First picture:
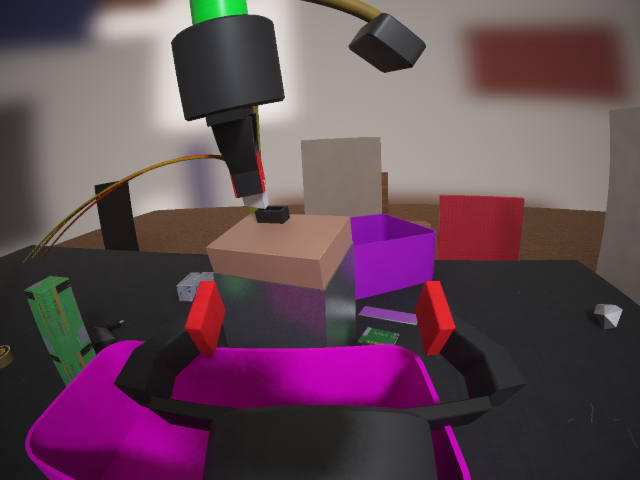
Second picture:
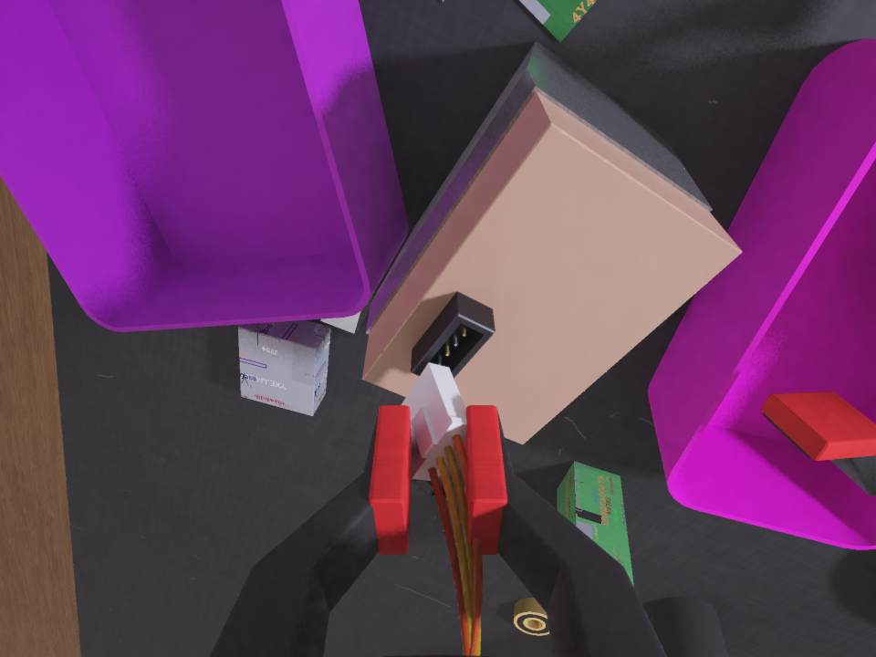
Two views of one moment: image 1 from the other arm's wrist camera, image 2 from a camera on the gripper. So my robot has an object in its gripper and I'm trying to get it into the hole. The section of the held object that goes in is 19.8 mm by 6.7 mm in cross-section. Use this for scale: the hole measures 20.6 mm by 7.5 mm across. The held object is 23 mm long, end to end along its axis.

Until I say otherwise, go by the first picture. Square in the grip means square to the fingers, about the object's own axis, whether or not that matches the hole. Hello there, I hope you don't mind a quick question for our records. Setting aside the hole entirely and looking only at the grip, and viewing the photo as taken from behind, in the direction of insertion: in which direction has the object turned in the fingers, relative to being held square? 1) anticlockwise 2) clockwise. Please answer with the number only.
2
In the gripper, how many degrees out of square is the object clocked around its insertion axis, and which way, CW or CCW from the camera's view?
30° CW
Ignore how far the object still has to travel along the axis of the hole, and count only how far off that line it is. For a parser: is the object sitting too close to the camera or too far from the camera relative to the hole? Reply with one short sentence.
It is too far from the camera.
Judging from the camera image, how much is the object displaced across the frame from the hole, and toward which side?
11 mm toward the left
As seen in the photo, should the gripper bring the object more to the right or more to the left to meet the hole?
It should bring it more to the right.
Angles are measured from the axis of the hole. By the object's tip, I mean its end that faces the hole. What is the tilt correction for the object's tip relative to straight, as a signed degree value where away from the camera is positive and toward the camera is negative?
-15°
